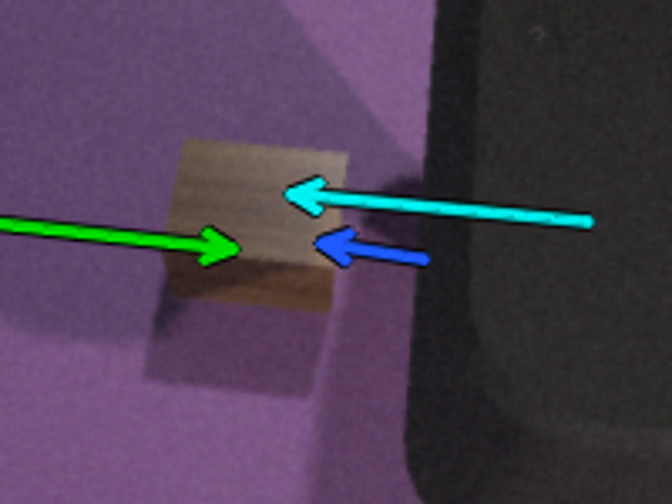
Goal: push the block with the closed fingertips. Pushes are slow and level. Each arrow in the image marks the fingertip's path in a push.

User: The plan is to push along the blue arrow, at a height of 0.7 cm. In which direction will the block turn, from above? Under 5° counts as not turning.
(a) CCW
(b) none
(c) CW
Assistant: b

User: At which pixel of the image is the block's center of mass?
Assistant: (258, 226)

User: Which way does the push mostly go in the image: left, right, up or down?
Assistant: left

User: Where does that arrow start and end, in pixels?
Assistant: From (424, 259) to (321, 243)
